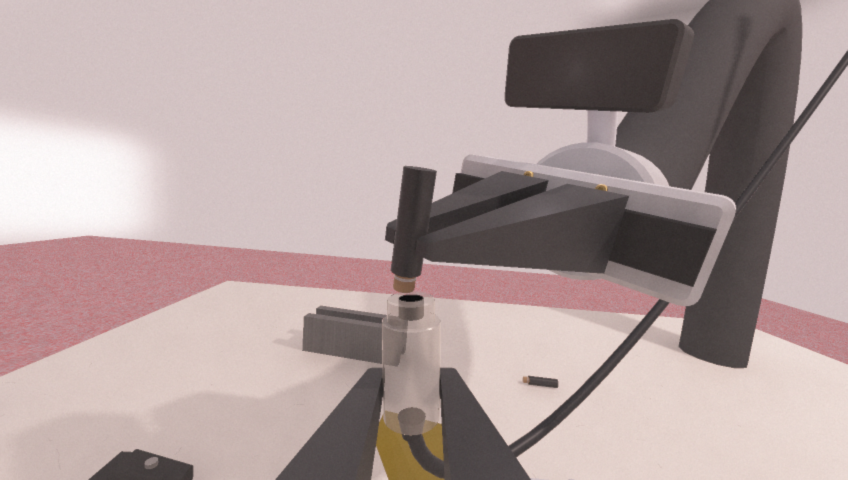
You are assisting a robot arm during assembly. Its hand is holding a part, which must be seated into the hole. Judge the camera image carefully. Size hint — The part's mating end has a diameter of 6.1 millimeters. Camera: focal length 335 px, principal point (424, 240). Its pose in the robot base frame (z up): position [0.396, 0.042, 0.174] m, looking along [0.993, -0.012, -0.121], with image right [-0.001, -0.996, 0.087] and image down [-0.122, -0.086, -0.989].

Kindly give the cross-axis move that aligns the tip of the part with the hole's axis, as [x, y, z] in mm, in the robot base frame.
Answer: [-1.9, -2.1, 0.2]
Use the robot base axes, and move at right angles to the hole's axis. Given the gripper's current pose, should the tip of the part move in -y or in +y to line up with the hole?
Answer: -y
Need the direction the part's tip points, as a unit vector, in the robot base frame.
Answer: [0.17, 0.06, -0.98]
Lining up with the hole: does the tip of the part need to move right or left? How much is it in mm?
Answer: Right, 2.0 mm
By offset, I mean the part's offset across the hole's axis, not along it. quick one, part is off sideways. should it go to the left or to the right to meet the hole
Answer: to the right
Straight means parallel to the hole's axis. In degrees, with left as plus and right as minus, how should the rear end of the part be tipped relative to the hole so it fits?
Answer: +8°
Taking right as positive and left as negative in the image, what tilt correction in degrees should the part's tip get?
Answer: 8°
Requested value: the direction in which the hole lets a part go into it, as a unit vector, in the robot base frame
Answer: [0.01, -0.09, -1.00]
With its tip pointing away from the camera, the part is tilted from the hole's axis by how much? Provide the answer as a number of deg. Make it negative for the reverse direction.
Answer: 9
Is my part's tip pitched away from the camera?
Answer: Yes.
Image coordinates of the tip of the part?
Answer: (403, 288)
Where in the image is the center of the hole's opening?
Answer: (411, 297)
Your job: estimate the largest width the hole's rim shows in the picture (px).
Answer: 25 px
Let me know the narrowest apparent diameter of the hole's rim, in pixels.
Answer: 8 px
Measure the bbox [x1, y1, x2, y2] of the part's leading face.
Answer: [392, 283, 414, 293]
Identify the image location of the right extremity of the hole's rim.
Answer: (423, 297)
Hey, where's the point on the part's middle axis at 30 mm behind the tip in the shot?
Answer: (418, 181)
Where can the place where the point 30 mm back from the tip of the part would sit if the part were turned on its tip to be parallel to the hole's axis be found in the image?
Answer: (402, 179)
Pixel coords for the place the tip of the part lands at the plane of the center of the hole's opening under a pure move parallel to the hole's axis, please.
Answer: (403, 295)
